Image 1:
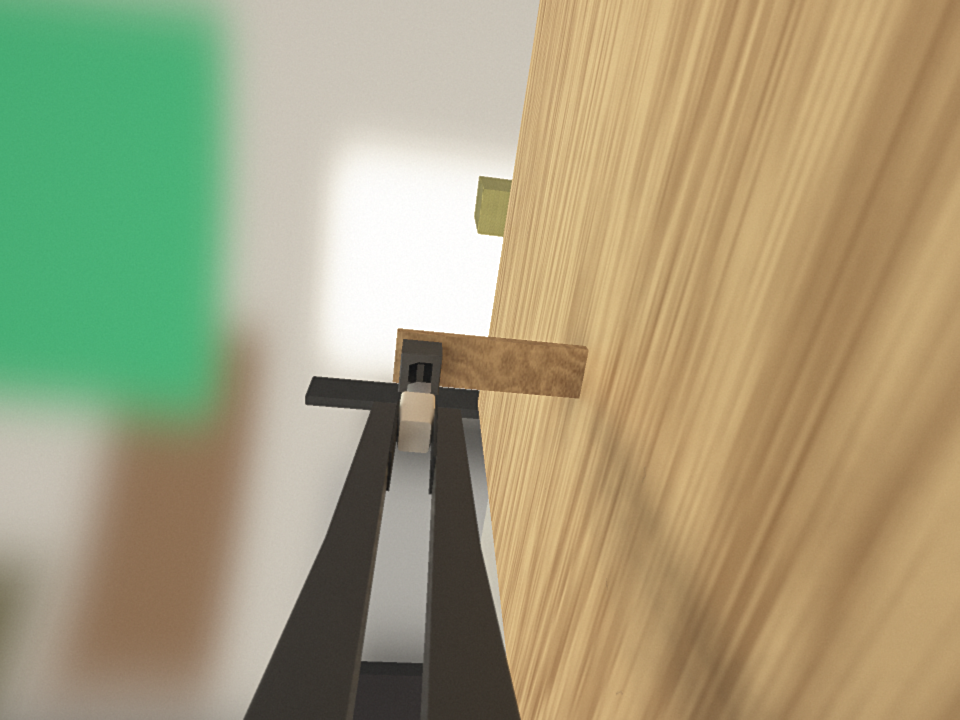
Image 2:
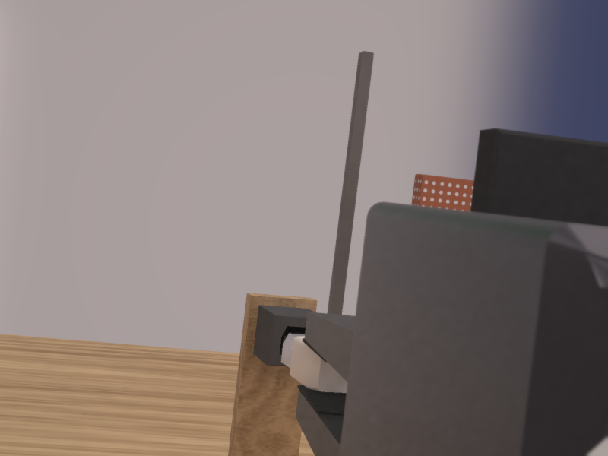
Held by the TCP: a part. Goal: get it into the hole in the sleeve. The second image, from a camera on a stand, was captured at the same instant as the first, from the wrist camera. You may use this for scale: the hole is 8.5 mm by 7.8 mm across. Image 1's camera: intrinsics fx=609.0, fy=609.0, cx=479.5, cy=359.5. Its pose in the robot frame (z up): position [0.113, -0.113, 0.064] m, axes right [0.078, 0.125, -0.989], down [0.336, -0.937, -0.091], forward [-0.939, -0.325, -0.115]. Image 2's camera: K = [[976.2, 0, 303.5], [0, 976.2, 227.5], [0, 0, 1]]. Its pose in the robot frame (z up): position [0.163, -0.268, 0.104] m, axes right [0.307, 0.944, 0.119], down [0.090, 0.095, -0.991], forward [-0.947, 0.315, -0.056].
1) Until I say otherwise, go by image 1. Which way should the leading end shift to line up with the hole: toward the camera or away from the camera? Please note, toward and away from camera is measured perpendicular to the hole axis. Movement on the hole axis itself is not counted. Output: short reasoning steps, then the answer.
Image 1: leading end at (418, 393), hole at (420, 374)
Image 2: leading end at (297, 348), hole at (296, 341)
Let g be the gap along the axis, d the offset away from image 1's camera, and s the offset to the right in image 1
s ≈ -0.3 mm
In image 1 it looks 6.2 mm out along the axis: 0.36 g + 0.93 d = 6.2
In image 2 it looks 1.1 mm out along the axis: 0.36 g - 0.8 d + 0.49 s = 1.1
Solving: g = 9.8 mm, d = 2.9 mm
=> toward
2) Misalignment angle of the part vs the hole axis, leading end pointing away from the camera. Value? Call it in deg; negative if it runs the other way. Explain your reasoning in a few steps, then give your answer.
Leading end at (418, 393)
30 mm back along its center line: (414, 435)
If it were straight, that would be at (416, 435)
The difference has a component of 0.1 px toward the camera
At about 3.28 px/mm, that's 0.1 / 3.28 = 0.0 mm
Its tail end leans asin(0.0 / 30) = 0° that way
=> 0
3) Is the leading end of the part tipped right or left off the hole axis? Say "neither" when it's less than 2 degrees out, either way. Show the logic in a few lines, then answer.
Leading end at (418, 393)
30 mm back along its center line: (414, 435)
If it were straight, that would be at (416, 435)
The difference has a component of 2.3 px left
At about 3.66 px/mm, that's 2.3 / 3.66 = 0.6 mm
Its tail end leans asin(0.6 / 30) = 1° that way, so its leading end points right
=> neither
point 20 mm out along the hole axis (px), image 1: (419, 397)
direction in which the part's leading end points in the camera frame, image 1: [-0.06, -0.33, 0.94]
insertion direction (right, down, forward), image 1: [-0.08, -0.34, 0.94]
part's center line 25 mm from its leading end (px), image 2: (330, 368)
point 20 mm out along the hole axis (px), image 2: (320, 357)
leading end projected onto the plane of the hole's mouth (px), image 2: (286, 340)
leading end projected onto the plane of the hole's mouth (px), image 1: (419, 382)
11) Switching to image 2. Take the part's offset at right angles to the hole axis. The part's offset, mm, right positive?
-2.8 mm
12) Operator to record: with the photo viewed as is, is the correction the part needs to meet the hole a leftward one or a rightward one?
Rightward
